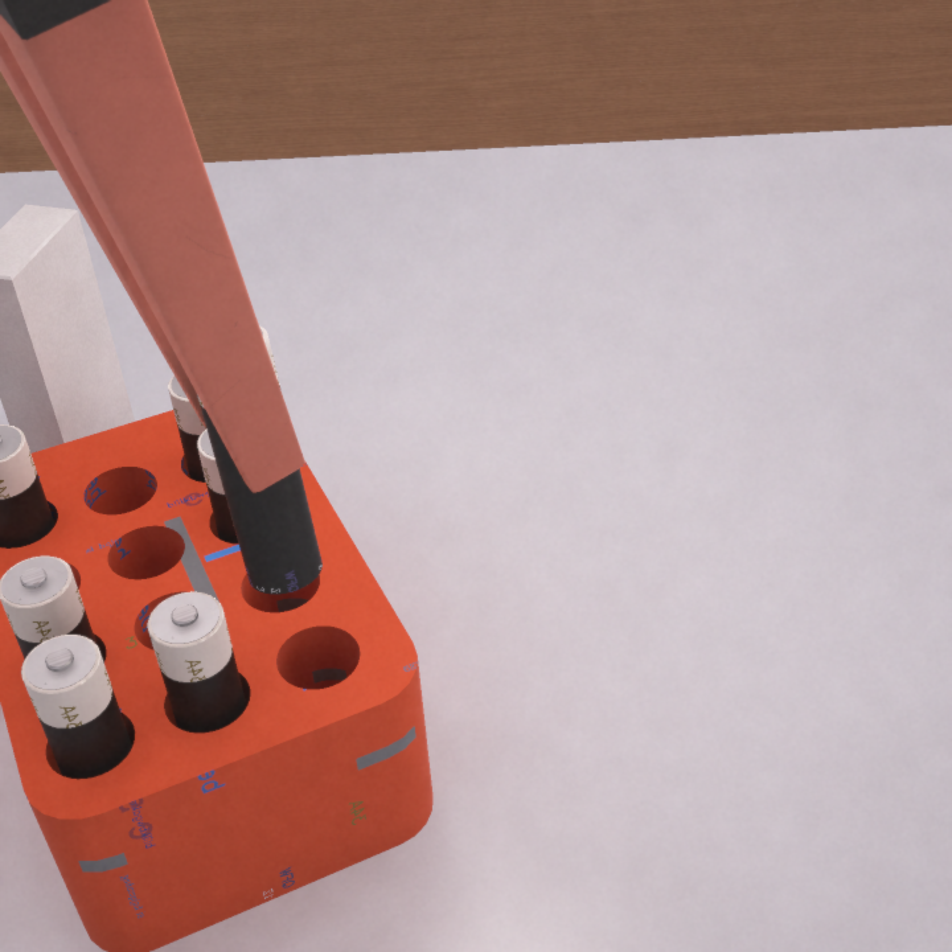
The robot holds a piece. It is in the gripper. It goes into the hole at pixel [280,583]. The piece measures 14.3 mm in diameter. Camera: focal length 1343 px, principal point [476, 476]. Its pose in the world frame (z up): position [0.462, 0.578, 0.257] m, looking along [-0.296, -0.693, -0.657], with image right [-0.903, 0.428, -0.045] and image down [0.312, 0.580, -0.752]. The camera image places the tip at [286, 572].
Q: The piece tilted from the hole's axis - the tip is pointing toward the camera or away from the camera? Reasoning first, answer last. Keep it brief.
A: Tip at [286, 572]
10 mm back along its center line: [275, 530]
If it were straight, that would be at [278, 534]
The difference has a component of 6.0 px away from the camera
At about 3.61 px/mm, that's 6.0 / 3.61 = 1.7 mm
Its tail end leans asin(1.7 / 10) = 10° that way, so its tip points toward the camera
Final answer: toward

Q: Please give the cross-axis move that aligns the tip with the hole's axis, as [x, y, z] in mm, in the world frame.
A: [-3.3, -24.3, 0.0]

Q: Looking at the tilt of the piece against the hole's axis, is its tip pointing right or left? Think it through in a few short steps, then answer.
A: Tip at [286, 572]
10 mm back along its center line: [275, 530]
If it were straight, that would be at [278, 534]
The difference has a component of 2.6 px left
At about 5.41 px/mm, that's 2.6 / 5.41 = 0.5 mm
Its tail end leans asin(0.5 / 10) = 3° that way, so its tip points right
Final answer: right

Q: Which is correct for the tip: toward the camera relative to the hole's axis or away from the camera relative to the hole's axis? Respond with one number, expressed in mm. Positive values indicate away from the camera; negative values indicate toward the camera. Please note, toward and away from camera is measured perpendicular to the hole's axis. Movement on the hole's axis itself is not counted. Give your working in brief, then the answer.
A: Tip at [286, 572], hole at [280, 583]
Gap along the axis ≈ 26.7 mm
Pushed straight in, it lands at [304, 664]
Its miss has a component of 84.0 px toward the camera
Scale that way ≈ 3.43 px/mm
Offset = 84.0 / 3.43 = 24.5 mm
Final answer: -24.5

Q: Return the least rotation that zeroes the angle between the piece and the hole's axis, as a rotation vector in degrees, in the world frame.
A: [-10, -1, 0]
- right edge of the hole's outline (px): [319, 575]
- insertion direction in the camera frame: [0.04, 0.75, 0.66]
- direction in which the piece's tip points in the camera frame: [0.13, 0.84, 0.53]
